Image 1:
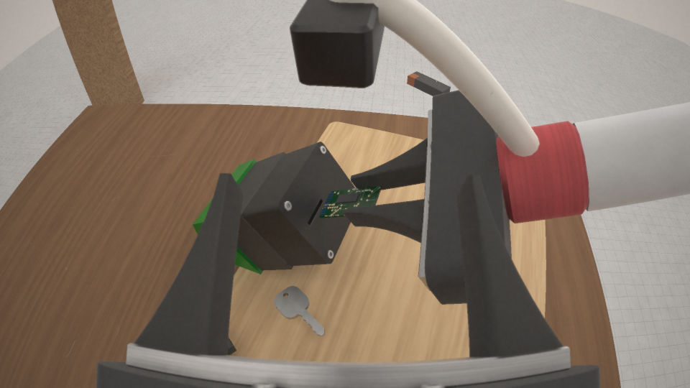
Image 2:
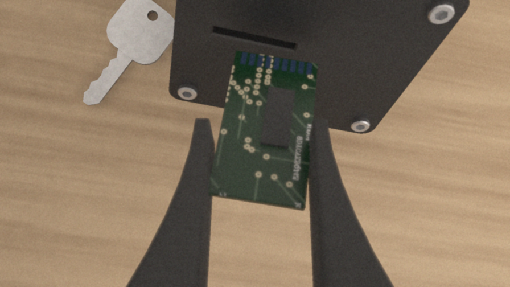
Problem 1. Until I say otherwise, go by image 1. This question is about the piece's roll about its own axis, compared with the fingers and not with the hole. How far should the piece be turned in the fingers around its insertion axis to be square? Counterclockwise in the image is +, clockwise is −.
6°

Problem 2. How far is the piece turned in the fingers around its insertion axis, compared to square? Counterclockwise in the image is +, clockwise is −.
-6°

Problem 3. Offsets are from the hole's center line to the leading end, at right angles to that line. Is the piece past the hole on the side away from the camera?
Yes

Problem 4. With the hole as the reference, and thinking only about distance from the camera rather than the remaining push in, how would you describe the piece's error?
Further from the camera than the target

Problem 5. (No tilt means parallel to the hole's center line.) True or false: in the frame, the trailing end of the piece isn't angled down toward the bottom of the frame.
False

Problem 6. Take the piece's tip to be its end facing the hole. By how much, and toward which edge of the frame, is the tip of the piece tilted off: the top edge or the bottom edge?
5° toward the top edge

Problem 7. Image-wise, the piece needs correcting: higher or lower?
Lower

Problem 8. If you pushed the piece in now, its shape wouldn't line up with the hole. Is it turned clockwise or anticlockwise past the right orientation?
It's turned anticlockwise past it.
